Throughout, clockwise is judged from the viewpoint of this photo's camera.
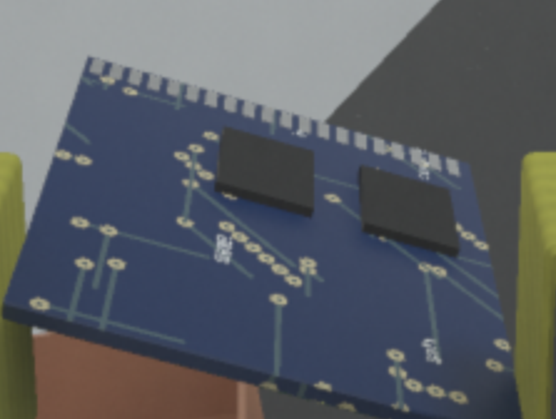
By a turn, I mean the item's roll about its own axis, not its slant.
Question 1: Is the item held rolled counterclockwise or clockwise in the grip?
clockwise
